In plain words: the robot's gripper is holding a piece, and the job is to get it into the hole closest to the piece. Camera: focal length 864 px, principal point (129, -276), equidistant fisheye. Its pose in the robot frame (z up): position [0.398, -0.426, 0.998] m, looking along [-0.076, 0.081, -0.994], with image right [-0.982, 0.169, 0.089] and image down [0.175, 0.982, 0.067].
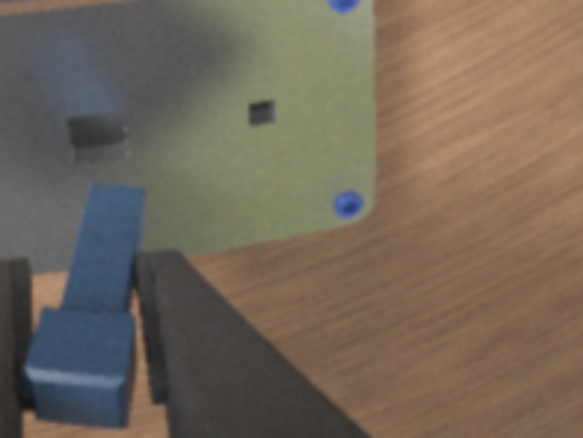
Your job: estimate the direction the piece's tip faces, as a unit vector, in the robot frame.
[-0.22, -0.09, -0.97]

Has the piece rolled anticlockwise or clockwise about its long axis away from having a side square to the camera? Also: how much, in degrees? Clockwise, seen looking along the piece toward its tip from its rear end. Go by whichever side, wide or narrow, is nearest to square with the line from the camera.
anticlockwise, 10 degrees

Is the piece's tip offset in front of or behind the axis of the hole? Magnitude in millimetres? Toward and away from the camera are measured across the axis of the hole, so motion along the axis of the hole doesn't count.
behind, 6.7 mm

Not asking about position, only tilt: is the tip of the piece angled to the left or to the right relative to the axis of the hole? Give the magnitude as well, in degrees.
right, 12 degrees

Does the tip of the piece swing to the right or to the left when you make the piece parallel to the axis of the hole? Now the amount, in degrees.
left, 12 degrees

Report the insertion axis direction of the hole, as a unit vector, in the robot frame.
[0.00, 0.00, -1.00]

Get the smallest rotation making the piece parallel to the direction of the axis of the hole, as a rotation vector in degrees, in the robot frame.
[5, -13, 0]

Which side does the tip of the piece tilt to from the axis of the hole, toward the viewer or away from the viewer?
toward

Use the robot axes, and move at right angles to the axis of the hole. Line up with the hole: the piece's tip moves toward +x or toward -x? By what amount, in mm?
+x, 1.4 mm

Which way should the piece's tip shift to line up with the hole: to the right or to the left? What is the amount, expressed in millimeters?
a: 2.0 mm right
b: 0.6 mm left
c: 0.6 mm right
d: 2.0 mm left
d

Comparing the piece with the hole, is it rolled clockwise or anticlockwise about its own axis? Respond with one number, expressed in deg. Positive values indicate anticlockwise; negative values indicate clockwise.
-5
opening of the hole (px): (97, 138)
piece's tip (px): (117, 204)
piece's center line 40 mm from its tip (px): (78, 399)
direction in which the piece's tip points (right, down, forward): [0.12, -0.19, 0.97]
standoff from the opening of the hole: 11.3 mm
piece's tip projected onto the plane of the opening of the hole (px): (112, 168)
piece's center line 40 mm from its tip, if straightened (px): (143, 377)
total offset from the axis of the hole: 6.9 mm
